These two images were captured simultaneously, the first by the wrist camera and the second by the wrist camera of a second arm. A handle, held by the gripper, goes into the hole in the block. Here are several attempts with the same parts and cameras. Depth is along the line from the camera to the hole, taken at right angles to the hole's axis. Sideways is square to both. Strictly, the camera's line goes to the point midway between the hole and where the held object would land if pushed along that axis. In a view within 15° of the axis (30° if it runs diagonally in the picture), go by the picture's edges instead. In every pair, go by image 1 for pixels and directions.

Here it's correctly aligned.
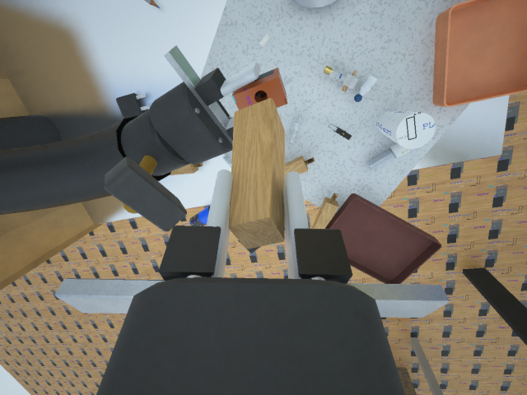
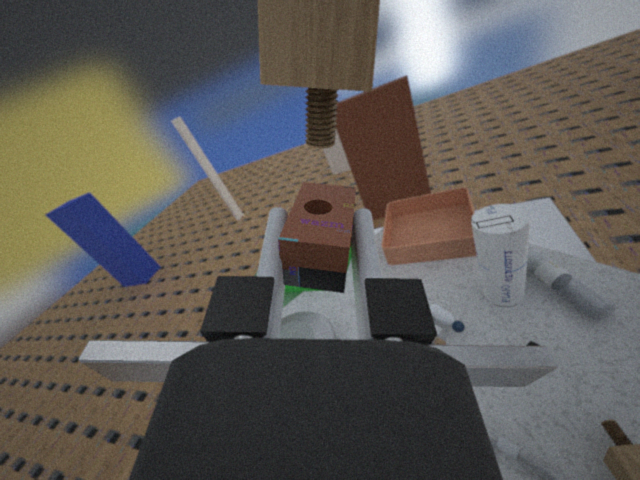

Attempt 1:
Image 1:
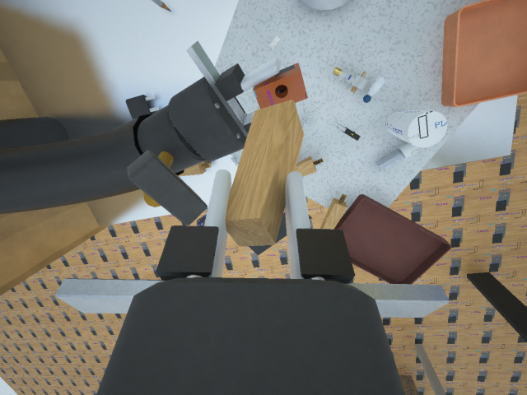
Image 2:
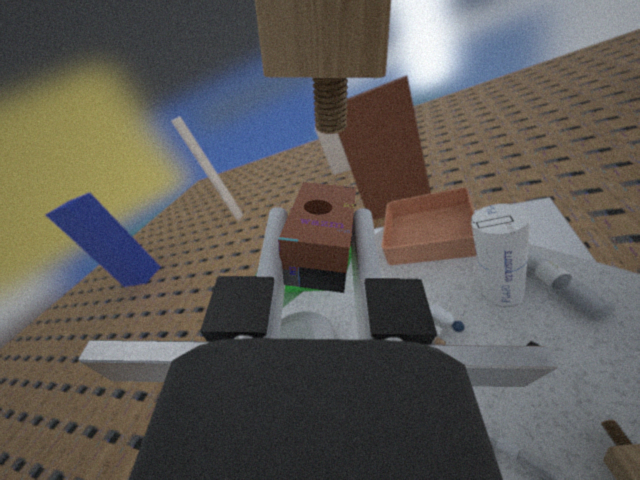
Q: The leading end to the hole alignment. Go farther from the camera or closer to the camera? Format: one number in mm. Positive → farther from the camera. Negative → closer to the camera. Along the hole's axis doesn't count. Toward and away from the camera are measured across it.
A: -3.5

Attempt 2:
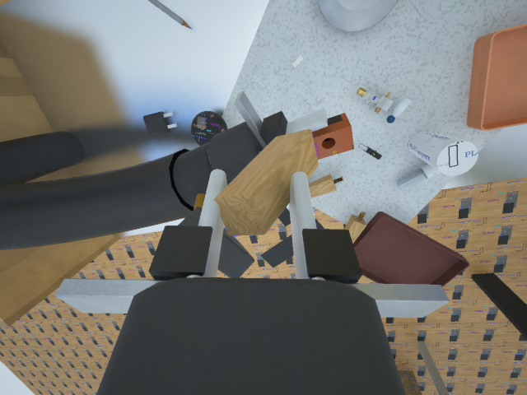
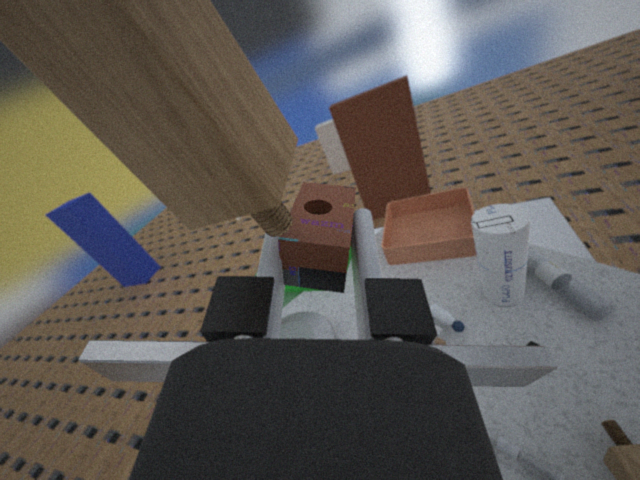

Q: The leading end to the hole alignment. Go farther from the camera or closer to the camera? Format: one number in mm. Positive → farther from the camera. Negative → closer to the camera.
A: 9.0

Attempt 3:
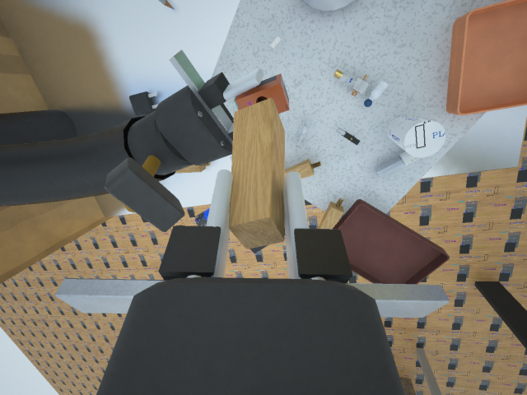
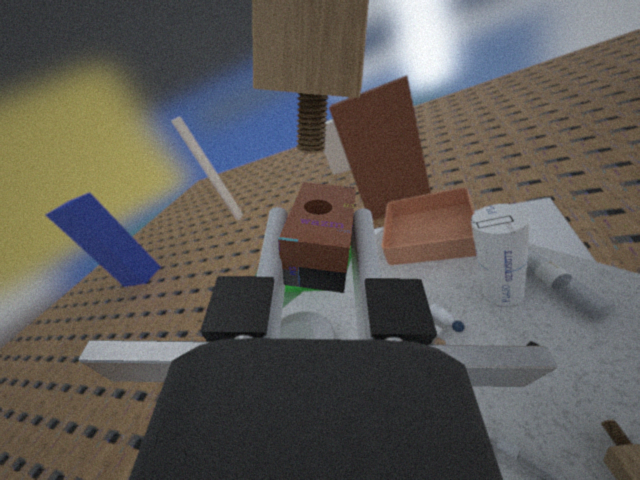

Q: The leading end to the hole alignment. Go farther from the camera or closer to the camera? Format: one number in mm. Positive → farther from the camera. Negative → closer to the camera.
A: 3.7

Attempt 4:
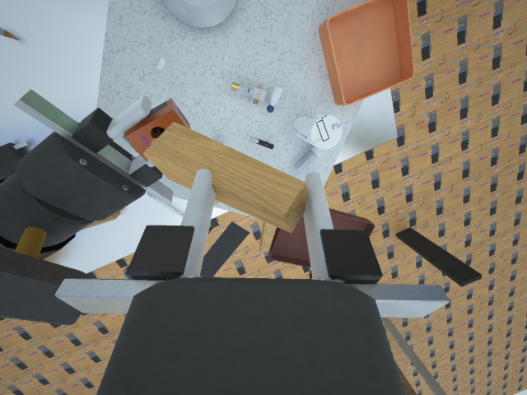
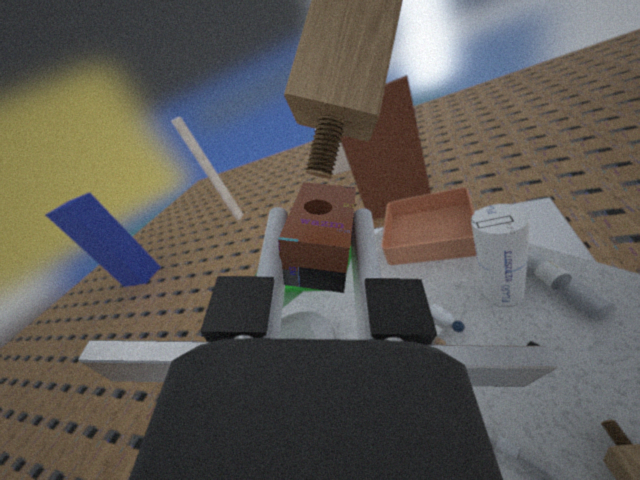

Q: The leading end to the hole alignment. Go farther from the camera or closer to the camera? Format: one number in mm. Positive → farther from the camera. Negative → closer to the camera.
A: -1.5

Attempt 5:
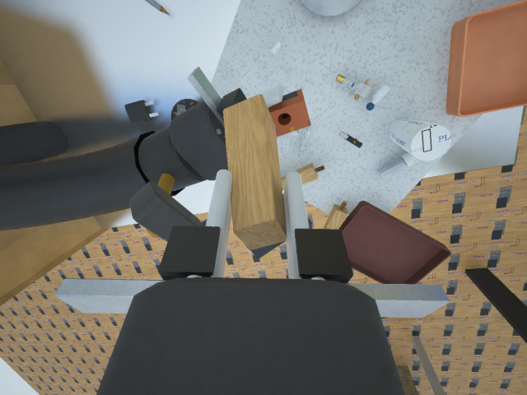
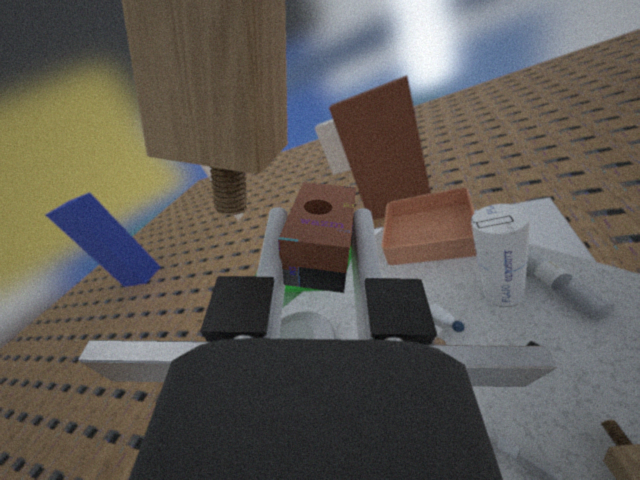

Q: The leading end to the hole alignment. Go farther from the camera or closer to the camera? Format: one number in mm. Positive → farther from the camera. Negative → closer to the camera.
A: 16.1
